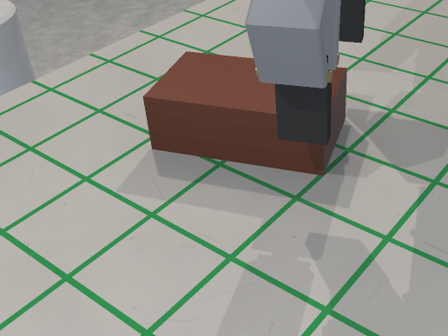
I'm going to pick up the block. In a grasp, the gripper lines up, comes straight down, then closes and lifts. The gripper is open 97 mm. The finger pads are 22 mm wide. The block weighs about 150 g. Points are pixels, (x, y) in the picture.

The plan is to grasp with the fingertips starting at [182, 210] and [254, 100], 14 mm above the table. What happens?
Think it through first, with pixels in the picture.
Way in: a finger hits the block at [235, 68].
Answer: A finger hits the block on the way in.
